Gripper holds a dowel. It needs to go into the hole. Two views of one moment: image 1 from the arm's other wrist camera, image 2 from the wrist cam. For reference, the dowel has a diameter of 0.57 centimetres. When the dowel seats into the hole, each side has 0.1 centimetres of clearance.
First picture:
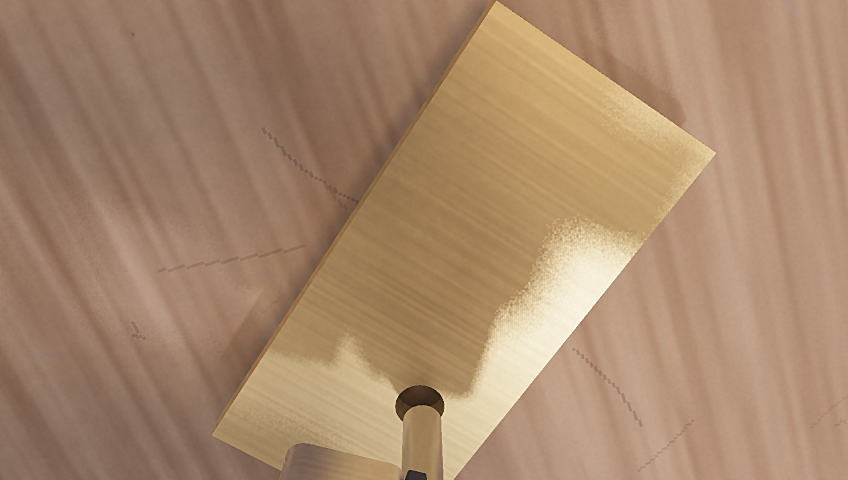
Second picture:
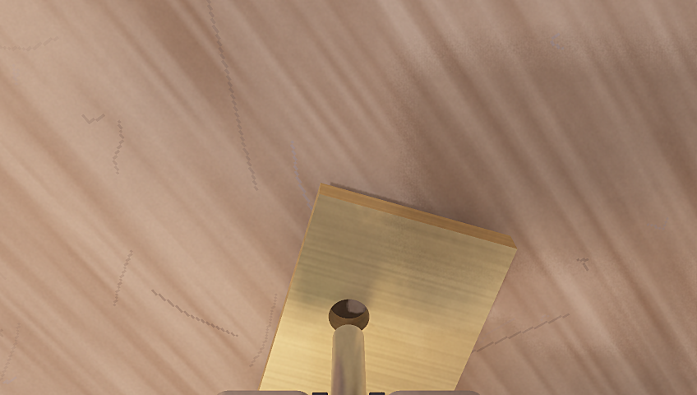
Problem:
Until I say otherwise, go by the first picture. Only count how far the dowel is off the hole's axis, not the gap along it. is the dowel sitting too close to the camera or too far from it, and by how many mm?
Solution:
too close to the camera, 0.9 mm

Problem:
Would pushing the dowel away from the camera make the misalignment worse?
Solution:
No
